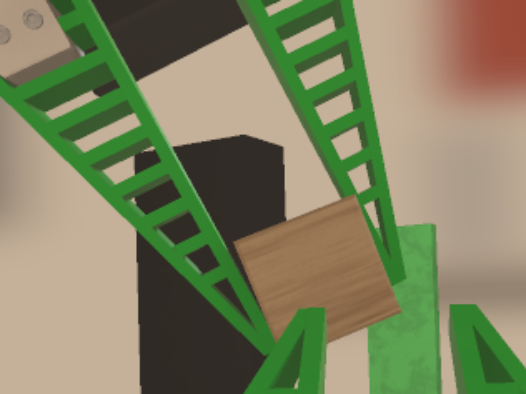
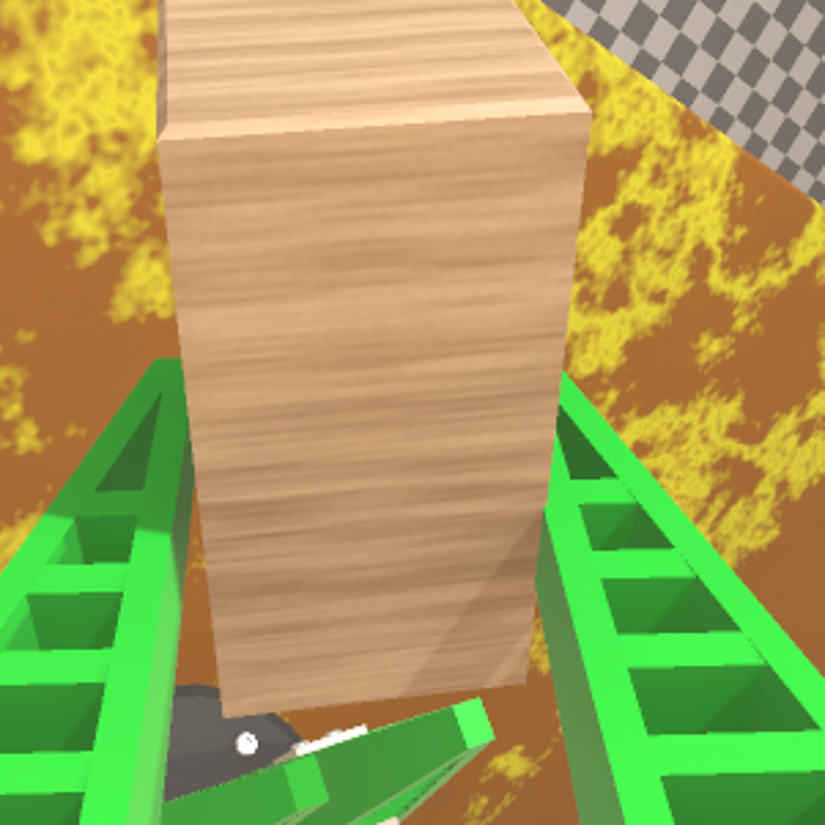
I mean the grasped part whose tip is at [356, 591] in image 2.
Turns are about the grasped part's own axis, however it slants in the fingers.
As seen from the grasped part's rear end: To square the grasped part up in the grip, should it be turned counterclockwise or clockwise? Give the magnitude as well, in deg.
Clockwise, 6°
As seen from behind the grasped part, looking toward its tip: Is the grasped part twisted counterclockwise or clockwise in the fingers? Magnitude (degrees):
Counterclockwise, 6°
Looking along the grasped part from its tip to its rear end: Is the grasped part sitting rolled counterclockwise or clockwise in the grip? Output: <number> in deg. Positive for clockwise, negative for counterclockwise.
+6
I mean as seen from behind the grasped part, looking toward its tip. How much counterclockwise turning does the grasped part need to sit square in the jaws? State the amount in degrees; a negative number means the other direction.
-6
